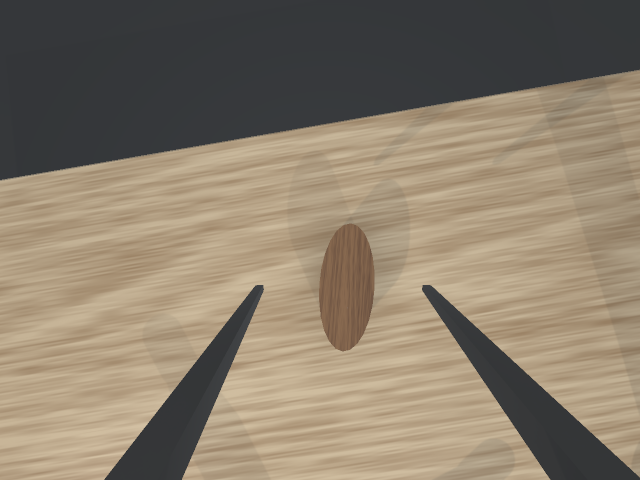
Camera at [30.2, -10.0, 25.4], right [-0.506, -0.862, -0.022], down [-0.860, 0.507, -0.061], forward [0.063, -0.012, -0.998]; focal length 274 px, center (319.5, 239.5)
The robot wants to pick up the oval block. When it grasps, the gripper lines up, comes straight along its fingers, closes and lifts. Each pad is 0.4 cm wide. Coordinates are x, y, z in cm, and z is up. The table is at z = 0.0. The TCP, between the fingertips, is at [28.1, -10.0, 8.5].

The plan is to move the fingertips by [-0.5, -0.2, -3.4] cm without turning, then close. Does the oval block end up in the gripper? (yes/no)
no
